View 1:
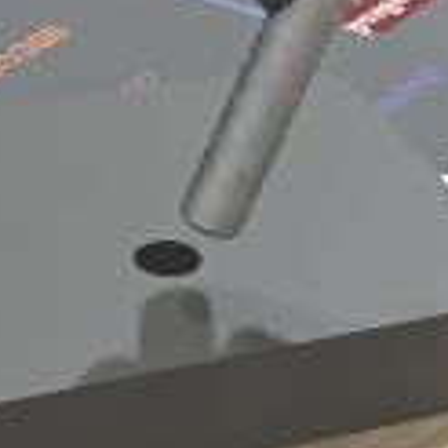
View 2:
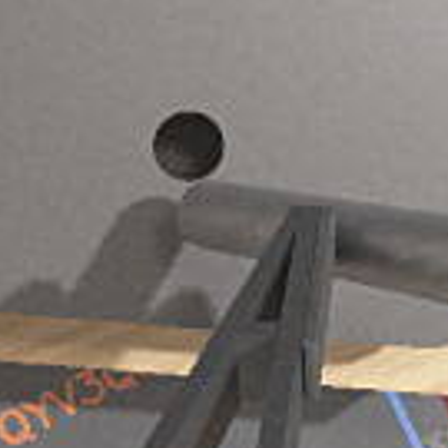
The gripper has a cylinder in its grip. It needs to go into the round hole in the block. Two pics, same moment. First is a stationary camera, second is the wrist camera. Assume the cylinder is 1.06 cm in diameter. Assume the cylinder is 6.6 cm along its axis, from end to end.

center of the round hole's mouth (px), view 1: (167, 258)
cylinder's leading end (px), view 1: (206, 226)
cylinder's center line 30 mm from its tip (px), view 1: (284, 57)
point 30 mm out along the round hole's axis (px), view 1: (175, 96)
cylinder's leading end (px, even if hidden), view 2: (203, 212)
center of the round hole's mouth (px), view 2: (189, 146)
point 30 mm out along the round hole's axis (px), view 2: (210, 157)
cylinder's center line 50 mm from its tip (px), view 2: (409, 251)
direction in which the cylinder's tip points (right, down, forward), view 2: [-0.64, -0.04, 0.77]
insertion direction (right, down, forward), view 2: [-0.28, -0.04, 0.96]
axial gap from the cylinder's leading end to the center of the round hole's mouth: 11.1 mm
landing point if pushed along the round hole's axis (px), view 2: (196, 205)
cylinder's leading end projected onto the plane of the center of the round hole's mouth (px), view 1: (203, 285)
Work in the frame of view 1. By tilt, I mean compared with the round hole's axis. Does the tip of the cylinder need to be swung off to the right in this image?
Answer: Yes.
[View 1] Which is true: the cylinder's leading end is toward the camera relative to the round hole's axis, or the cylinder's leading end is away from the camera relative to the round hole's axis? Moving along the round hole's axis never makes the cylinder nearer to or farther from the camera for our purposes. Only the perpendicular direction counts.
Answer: toward
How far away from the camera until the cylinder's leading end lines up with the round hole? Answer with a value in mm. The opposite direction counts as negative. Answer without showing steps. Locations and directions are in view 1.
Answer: 7.6
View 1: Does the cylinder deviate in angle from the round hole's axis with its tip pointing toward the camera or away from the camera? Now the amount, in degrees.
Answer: toward, 13°
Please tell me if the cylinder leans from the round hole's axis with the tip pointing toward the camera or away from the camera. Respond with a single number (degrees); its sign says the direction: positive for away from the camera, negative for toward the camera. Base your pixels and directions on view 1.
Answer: -13
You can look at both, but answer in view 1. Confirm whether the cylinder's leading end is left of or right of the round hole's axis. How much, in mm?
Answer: right, 6.0 mm
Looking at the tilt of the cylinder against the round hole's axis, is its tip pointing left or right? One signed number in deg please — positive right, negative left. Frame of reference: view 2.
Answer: -24
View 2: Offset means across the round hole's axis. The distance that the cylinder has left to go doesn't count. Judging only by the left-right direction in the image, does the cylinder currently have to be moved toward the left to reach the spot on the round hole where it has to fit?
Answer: Yes
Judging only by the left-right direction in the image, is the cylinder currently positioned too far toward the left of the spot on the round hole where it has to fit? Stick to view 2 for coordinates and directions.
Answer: No
